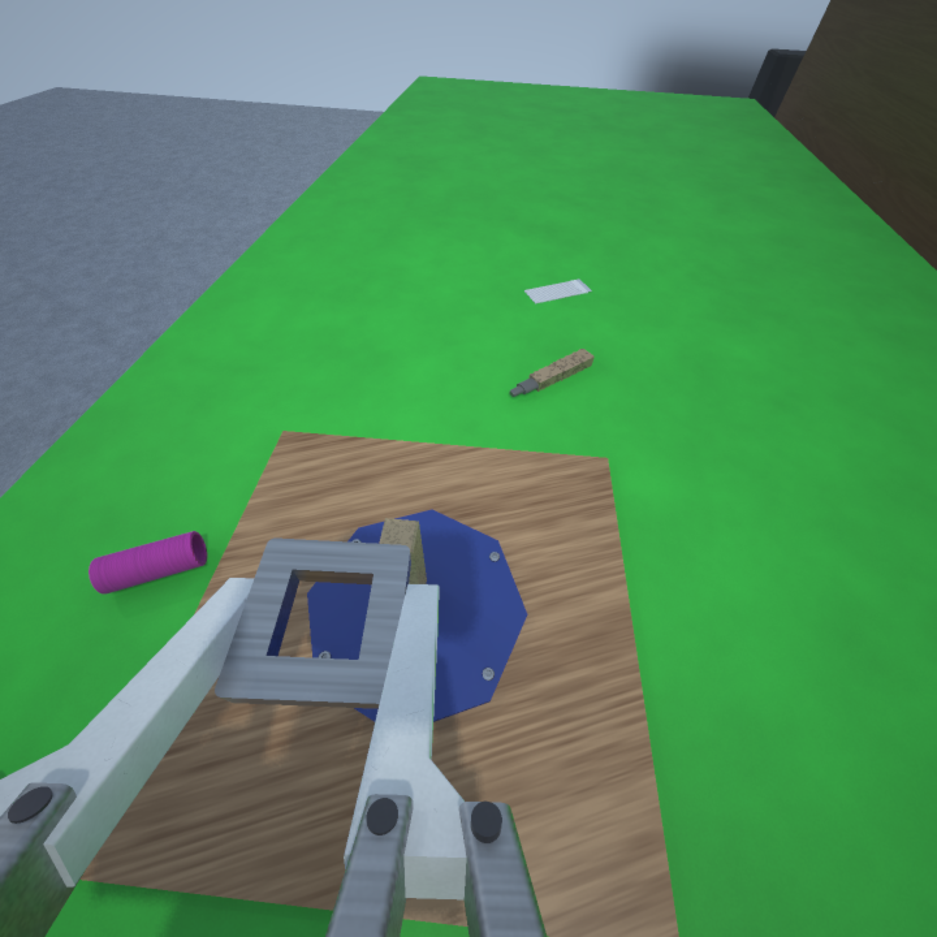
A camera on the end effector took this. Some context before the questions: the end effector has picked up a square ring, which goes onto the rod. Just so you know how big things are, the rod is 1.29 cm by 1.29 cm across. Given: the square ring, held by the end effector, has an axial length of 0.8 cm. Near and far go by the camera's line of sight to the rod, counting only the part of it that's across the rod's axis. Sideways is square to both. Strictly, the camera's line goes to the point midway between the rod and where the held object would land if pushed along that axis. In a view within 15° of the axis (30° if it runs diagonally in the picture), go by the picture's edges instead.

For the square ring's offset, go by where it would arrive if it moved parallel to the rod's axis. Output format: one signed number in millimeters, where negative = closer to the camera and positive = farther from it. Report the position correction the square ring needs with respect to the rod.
29

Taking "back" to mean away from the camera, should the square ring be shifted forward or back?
back

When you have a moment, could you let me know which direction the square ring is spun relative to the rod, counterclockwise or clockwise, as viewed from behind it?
Counterclockwise

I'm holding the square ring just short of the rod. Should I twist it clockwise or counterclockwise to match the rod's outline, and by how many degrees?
Clockwise, 3 degrees.

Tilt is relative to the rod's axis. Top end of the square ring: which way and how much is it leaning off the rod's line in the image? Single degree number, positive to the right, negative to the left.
2°

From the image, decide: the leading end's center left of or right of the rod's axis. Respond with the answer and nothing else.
left

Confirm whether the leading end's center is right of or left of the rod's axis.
left

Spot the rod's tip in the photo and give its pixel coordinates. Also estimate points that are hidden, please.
[398, 533]

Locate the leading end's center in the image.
[329, 621]

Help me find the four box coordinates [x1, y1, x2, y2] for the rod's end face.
[380, 519, 415, 548]

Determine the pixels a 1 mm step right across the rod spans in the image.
2.8

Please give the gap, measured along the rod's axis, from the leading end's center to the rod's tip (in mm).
22

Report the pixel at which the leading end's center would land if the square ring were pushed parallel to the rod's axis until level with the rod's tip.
[346, 643]
